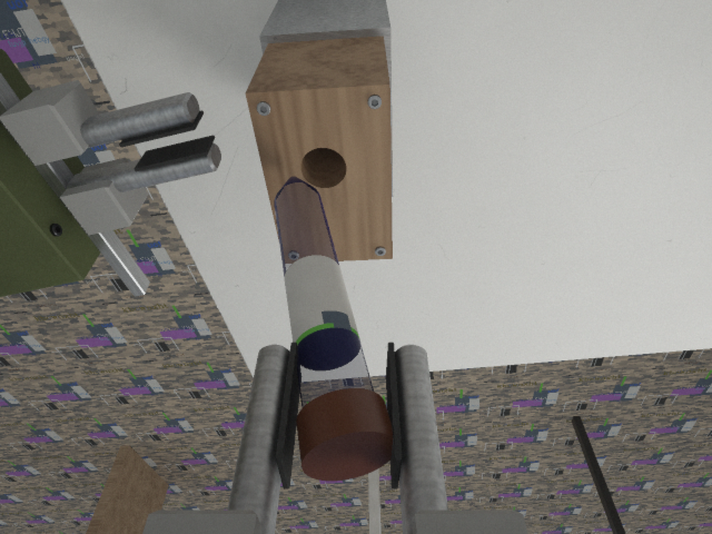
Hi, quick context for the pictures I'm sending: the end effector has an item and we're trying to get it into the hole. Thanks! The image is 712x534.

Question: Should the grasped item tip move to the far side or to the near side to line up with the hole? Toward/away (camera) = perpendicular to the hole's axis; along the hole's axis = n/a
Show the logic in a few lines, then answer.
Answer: Leading end at [293, 181], hole at [323, 168]
Gap along the axis ≈ 5.6 mm
Pushed straight in, it lands at [294, 173]
Its miss has a component of 9.9 px to the far side
Scale that way ≈ 2.24 px/mm
Offset = 9.9 / 2.24 = 4.4 mm
Answer: Near side
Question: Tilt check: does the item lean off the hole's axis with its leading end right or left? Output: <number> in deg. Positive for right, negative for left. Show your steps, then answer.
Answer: Leading end at [293, 181]
50 mm back along its center line: [310, 265]
If it were straight, that would be at [276, 268]
The difference has a component of 33.6 px right
At about 3.31 px/mm, that's 33.6 / 3.31 = 10.2 mm
Its rear end leans asin(10.2 / 50) = 12° that way, so its leading end points left
Answer: -12
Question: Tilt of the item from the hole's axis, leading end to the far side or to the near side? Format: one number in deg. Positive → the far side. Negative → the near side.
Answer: 3
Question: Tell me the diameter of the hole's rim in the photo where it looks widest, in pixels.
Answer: 46 px
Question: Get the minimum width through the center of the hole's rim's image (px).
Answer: 40 px
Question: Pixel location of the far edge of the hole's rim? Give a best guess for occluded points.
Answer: [320, 187]
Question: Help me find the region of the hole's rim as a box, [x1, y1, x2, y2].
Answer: [300, 147, 346, 188]
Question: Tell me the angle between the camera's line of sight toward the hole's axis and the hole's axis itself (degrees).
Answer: 30 degrees
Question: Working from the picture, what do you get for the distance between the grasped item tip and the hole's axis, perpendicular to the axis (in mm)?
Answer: 11.6 mm
